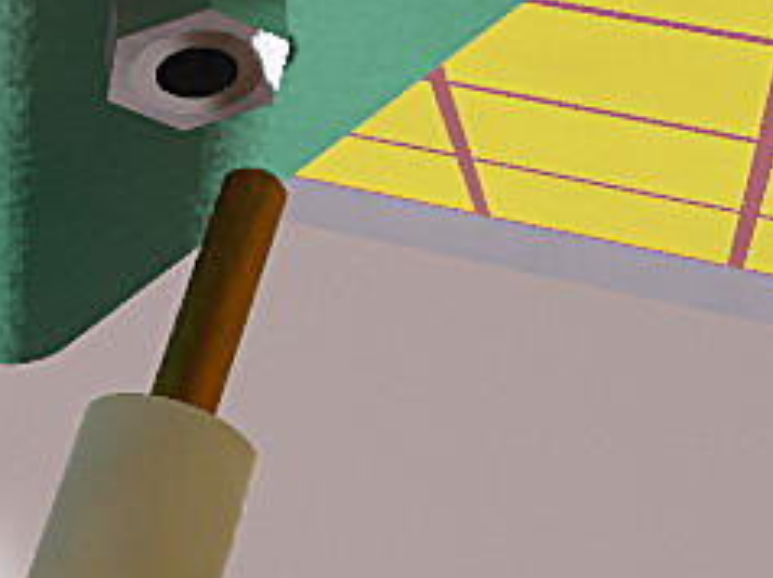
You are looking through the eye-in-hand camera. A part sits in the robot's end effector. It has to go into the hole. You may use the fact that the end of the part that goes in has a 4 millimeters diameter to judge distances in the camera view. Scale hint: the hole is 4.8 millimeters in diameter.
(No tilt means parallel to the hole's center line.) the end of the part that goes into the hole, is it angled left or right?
right
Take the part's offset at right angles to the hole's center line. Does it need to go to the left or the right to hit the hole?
left
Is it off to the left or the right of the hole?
right
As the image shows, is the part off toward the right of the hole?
Yes
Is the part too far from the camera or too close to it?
Too far from the camera, by 8 mm.
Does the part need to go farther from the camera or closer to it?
Closer to the camera, by 8 mm.
